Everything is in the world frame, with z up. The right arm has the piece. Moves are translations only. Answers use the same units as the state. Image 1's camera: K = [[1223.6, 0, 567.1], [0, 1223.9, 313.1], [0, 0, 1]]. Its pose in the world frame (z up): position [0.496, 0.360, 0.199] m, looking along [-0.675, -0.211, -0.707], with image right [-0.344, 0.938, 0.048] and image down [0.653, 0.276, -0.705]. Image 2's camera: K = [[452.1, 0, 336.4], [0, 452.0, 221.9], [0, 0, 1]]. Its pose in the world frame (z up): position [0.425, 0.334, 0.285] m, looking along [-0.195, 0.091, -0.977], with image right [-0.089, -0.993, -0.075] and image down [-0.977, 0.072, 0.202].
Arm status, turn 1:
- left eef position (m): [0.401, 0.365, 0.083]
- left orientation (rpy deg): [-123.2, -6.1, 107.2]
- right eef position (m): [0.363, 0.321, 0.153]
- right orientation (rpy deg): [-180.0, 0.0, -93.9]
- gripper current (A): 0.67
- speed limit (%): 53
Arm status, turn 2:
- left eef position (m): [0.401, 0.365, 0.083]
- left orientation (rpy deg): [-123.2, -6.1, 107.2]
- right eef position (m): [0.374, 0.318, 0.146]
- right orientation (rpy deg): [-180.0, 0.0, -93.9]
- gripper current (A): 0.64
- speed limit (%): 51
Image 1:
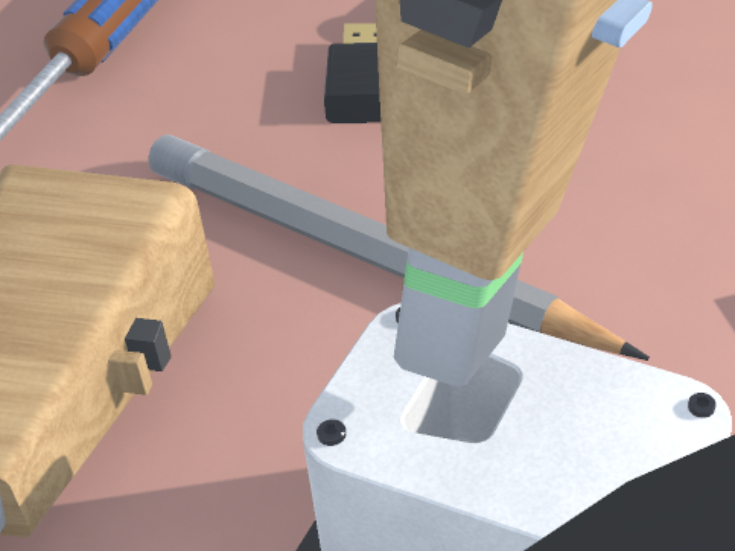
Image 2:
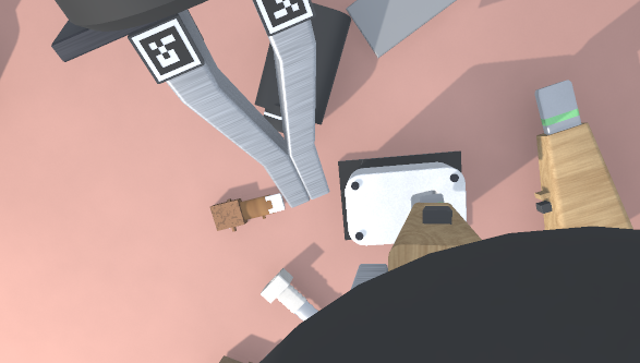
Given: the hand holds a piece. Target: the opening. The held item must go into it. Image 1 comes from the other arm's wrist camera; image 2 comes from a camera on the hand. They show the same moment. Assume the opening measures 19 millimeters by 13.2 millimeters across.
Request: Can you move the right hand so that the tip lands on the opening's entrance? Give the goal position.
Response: [0.372, 0.319, 0.135]

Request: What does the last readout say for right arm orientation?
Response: [-180.0, 0.0, -93.9]

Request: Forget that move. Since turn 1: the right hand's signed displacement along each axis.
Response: [0.011, -0.003, -0.007]
